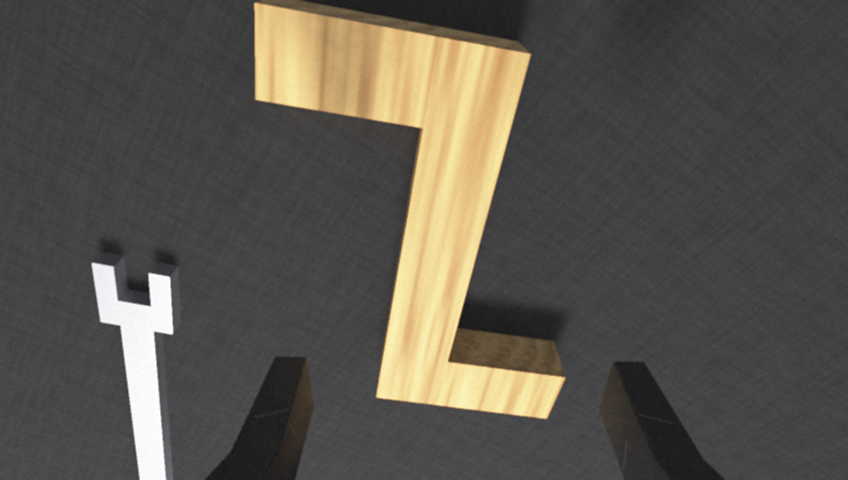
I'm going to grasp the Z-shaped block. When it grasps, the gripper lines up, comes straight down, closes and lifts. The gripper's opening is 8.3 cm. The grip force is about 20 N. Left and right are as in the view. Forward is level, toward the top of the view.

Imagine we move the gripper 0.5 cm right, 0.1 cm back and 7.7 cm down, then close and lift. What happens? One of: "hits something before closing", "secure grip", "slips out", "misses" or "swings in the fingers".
secure grip

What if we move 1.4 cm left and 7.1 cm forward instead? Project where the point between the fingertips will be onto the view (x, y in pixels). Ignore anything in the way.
[402, 142]

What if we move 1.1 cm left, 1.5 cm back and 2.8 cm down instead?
[421, 352]

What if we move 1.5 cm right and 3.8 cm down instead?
[494, 300]

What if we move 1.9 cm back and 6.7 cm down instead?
[448, 293]
